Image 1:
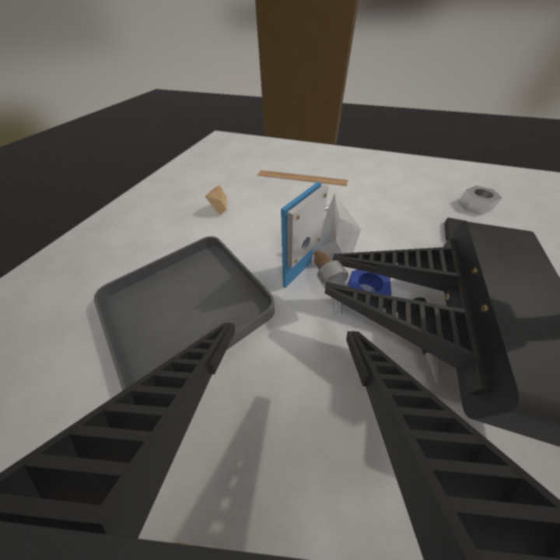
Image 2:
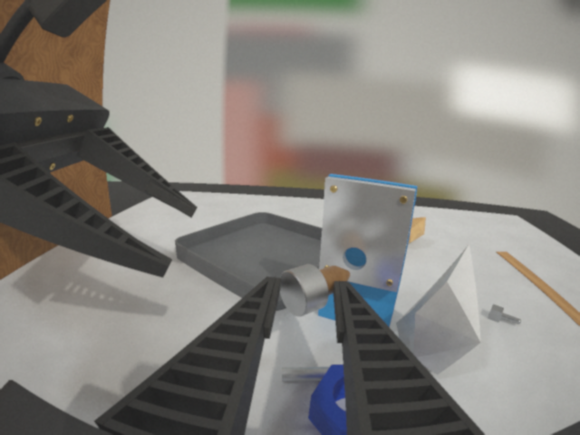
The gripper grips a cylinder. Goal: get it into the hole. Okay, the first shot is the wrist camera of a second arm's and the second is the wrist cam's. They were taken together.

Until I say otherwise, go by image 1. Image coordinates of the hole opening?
(305, 243)
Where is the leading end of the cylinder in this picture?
(316, 252)
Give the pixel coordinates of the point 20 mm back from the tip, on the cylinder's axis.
(326, 267)
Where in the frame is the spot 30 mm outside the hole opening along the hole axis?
(333, 257)
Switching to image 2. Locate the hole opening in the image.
(354, 258)
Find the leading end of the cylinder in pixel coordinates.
(347, 273)
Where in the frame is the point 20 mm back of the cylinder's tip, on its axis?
(319, 284)
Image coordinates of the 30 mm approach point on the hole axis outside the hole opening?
(338, 282)
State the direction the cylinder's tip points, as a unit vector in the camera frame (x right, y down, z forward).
[0.82, -0.16, 0.55]
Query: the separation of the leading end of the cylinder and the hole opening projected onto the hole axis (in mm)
12
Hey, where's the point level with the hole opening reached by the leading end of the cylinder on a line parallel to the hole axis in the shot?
(353, 264)
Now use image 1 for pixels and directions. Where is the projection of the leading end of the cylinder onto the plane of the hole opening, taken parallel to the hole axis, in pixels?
(305, 246)
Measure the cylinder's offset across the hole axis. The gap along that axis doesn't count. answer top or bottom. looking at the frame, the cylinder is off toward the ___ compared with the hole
bottom
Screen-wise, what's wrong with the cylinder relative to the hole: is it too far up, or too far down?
It's too far down on the screen.
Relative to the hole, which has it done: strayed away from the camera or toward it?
away
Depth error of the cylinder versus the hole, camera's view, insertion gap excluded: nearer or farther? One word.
farther
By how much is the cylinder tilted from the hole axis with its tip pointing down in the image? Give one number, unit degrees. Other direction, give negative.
-21
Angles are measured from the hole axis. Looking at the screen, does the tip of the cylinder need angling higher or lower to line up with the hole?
Lower
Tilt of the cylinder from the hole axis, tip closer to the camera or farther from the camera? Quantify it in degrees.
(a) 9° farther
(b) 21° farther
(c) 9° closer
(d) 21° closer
b
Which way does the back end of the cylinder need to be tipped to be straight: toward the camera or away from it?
The back end needs to be tipped away from the camera.
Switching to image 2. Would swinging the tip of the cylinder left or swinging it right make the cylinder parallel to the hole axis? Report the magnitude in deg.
29° left
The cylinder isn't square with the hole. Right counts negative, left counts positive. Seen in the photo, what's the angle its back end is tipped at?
29°
